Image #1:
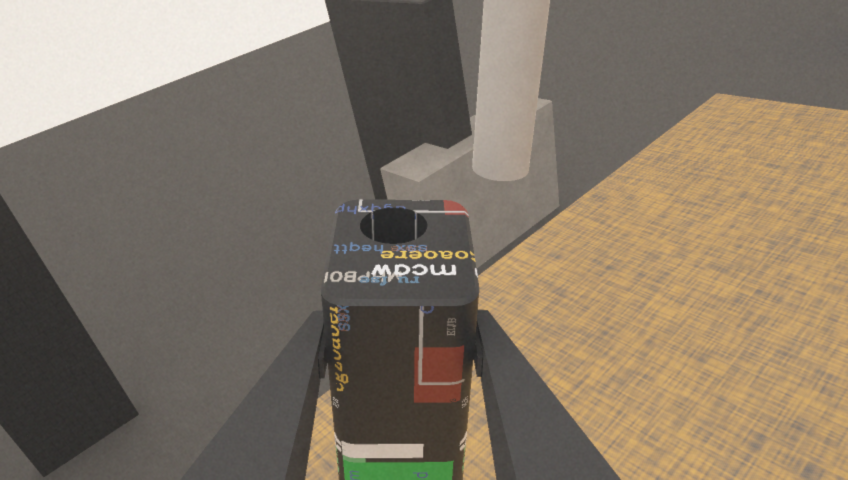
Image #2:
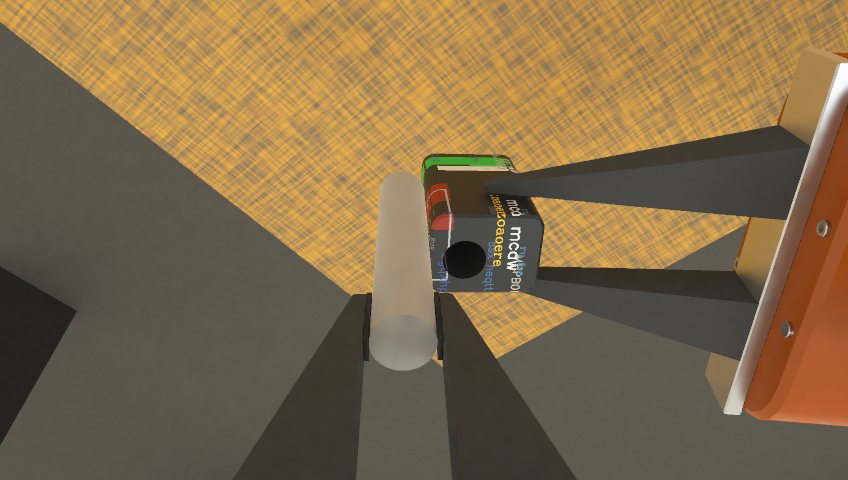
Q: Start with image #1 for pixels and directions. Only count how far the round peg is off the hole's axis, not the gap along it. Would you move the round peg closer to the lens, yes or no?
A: Yes
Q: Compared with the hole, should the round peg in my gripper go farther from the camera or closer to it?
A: It should go closer to the camera.
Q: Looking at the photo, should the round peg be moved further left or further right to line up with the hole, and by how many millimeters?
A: Further left, 21.4 mm
